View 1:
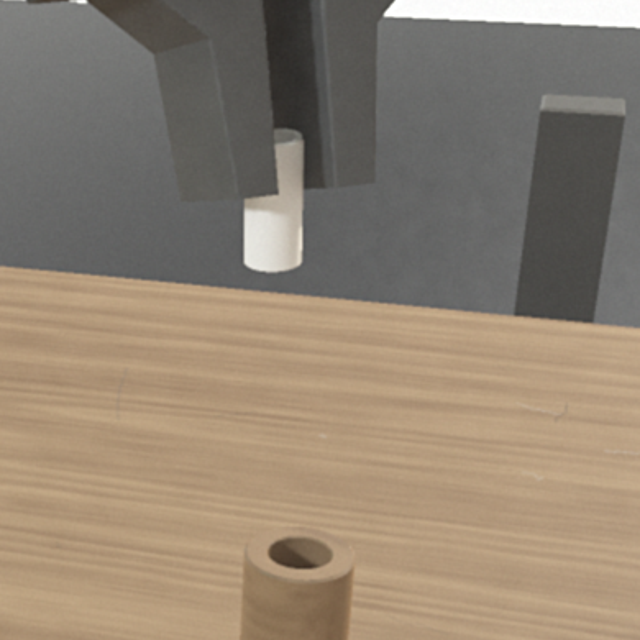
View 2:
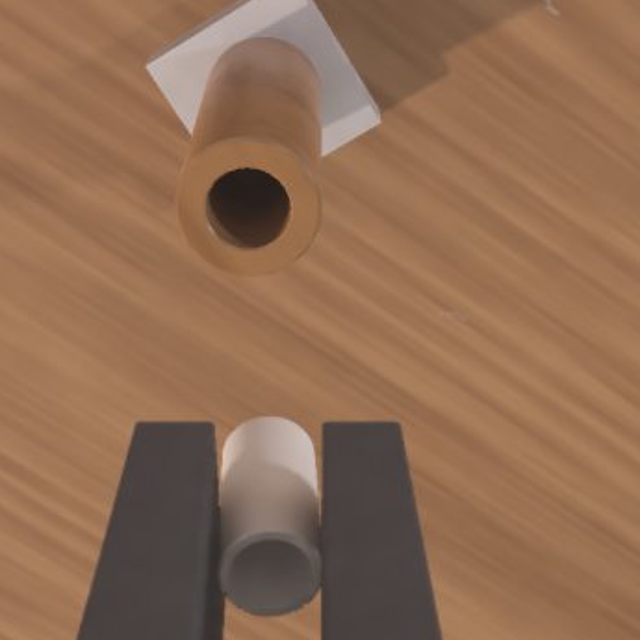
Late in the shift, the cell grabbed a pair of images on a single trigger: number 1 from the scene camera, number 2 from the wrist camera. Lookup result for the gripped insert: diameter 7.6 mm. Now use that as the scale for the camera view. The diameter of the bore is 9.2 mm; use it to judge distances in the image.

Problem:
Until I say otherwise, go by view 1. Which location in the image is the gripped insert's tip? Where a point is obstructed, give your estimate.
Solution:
(272, 260)
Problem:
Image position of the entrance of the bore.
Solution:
(299, 552)
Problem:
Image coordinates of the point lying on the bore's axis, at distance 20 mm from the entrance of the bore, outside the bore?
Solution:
(308, 427)
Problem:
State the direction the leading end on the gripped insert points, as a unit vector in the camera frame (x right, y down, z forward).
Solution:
[0.06, 0.88, 0.47]
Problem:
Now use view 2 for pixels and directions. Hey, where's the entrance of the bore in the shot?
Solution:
(248, 209)
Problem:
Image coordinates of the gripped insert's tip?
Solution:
(268, 457)
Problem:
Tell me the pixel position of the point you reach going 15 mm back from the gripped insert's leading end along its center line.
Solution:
(270, 557)
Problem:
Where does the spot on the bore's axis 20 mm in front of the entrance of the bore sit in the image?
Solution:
(238, 279)
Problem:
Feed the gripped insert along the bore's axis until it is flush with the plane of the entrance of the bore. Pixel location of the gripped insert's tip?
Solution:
(281, 265)
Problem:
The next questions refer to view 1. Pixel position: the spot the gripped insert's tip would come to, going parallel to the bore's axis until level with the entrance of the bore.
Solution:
(258, 535)
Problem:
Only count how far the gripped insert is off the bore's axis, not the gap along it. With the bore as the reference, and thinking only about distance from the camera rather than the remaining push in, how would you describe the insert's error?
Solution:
Further from the camera than the target
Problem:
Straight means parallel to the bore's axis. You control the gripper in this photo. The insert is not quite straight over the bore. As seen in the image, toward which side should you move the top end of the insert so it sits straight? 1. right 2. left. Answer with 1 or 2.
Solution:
1
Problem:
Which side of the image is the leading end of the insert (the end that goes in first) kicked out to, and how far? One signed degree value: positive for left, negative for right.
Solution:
-2°
